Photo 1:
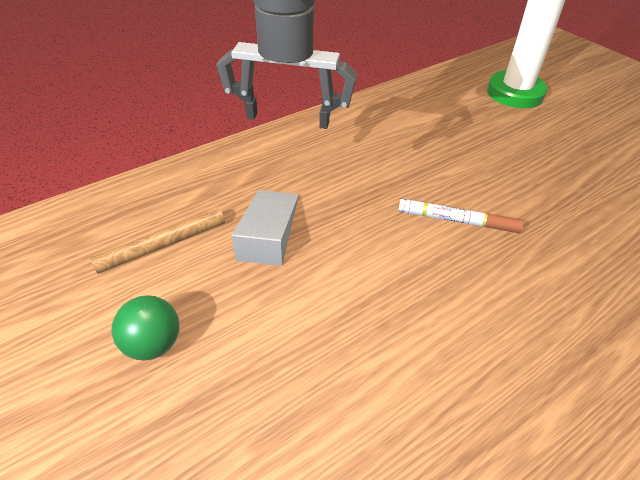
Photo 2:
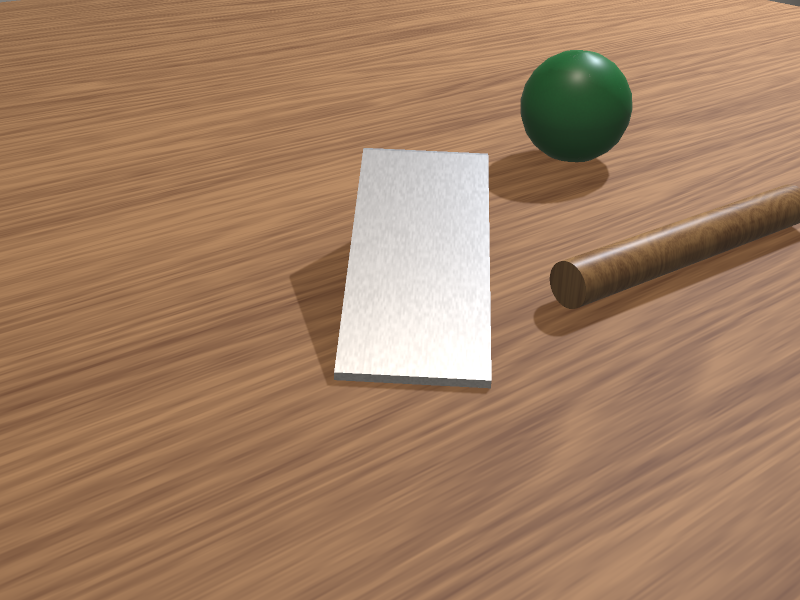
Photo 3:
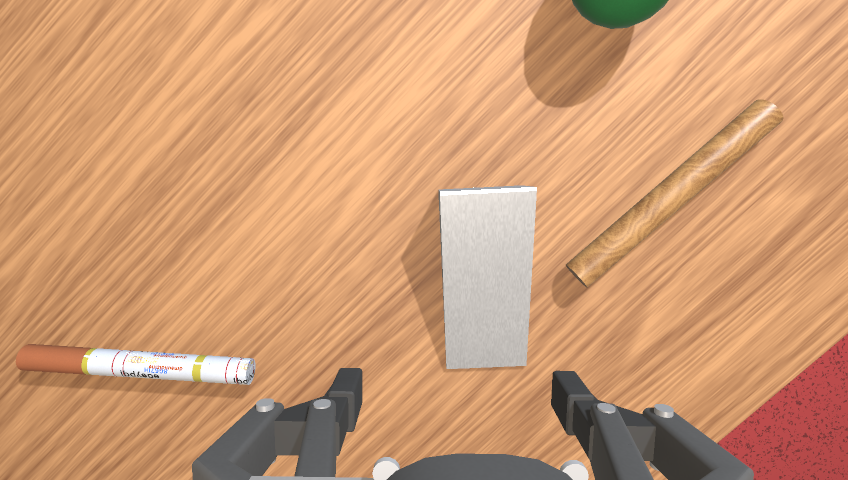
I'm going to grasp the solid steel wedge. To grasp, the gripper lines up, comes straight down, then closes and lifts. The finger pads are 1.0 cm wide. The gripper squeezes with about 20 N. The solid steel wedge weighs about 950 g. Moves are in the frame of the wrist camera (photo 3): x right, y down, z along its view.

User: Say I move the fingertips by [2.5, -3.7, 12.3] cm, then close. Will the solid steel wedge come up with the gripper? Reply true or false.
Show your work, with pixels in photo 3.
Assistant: Open fingertips: [432, 257] and [536, 259]
Their height above the table: 1.3 cm
Way in: clear.
The fingers overlap it by 1.5 cm from their tips.
Width at the pads: 5.0 cm
Once gripped, the pads press on it head-on.
Weight: about 950 g
Center of mass: [484, 257], 0.1 cm horizontally from the middle of where it's gripped
The pads can hold that.
Answer: true

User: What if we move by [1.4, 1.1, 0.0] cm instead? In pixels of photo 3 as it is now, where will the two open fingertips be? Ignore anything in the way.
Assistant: [405, 419] and [594, 422]

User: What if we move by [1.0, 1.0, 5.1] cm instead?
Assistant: [401, 372] and [542, 374]

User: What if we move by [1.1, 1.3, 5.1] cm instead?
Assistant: [402, 379] and [543, 381]

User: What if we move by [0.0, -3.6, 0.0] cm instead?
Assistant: [362, 274] and [551, 276]

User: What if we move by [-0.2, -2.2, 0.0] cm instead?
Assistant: [357, 319] and [546, 321]

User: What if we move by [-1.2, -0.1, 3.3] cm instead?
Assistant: [343, 355] and [497, 357]

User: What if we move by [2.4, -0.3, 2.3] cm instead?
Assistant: [435, 358] and [599, 360]
